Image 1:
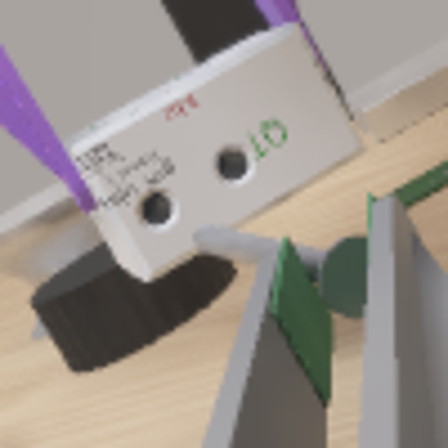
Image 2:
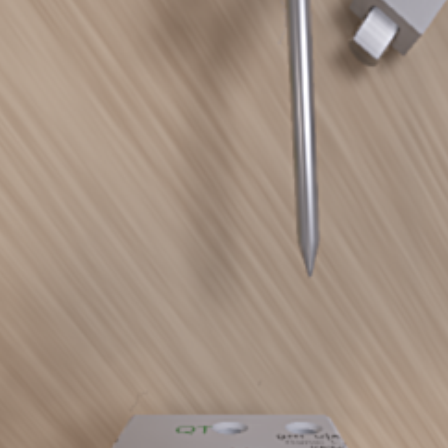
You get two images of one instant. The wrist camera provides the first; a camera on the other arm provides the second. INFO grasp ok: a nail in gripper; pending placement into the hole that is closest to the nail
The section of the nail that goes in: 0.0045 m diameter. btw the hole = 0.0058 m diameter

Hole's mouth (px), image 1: (157, 209)
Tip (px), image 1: (195, 235)
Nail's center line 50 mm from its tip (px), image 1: (302, 262)
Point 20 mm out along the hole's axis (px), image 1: (175, 214)
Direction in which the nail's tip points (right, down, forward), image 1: [-0.44, 0.03, 0.90]
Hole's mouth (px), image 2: (303, 428)
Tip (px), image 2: (310, 277)
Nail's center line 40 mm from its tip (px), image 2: (300, 47)
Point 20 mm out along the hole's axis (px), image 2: (308, 334)
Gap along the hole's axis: 31.1 mm
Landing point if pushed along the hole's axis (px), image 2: (302, 423)
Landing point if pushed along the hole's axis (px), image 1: (165, 224)
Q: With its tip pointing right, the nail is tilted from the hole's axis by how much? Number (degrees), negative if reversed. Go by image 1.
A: -6
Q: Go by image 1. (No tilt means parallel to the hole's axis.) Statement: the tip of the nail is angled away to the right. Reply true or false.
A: false
